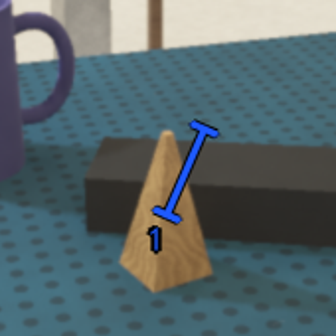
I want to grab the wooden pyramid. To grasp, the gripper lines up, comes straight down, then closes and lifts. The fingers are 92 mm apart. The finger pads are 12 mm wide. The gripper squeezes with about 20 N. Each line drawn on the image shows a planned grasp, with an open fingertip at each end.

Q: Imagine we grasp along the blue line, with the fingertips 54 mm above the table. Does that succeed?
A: No.
